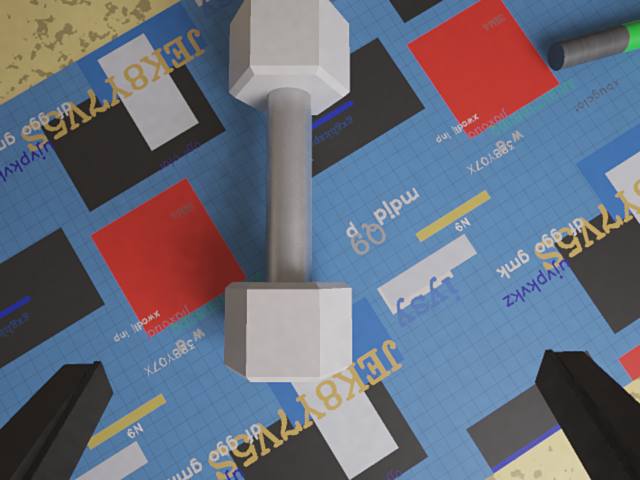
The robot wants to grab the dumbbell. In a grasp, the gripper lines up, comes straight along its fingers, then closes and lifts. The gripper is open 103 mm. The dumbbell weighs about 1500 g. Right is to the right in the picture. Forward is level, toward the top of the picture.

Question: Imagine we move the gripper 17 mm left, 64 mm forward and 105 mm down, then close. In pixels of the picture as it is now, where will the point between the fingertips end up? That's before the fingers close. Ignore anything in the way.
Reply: (288, 194)

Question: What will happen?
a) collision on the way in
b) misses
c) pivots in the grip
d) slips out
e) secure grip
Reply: d
